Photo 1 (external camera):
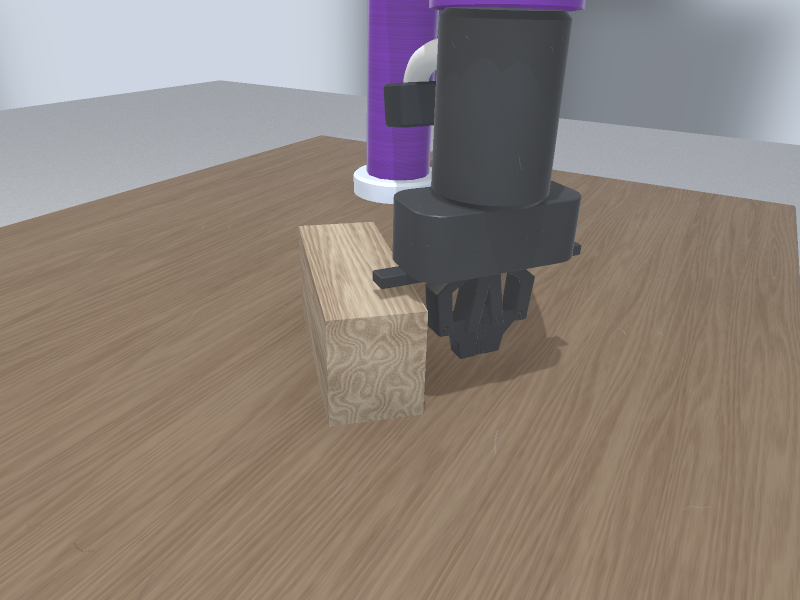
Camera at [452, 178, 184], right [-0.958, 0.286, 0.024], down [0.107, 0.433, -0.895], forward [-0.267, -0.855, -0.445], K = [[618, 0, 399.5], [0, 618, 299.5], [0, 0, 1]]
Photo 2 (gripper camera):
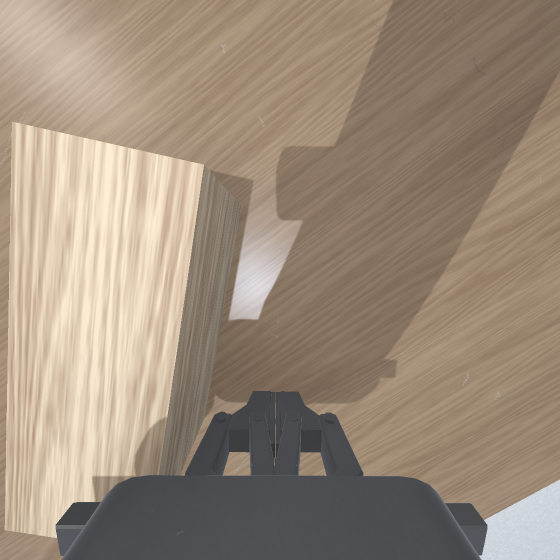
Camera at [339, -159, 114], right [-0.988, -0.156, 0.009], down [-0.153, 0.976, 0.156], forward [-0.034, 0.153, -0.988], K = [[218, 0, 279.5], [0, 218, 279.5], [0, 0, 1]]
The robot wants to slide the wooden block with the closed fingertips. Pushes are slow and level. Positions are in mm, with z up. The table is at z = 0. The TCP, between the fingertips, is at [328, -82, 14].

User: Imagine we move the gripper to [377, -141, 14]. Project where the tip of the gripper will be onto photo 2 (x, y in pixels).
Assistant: [190, 270]

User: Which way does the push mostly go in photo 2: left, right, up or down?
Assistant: up

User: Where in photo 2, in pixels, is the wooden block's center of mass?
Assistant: [148, 332]

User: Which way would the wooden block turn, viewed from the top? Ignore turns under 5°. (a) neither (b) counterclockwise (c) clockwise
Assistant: b

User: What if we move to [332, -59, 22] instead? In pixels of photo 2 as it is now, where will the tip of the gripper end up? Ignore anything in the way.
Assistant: [261, 451]

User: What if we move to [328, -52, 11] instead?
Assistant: [267, 444]
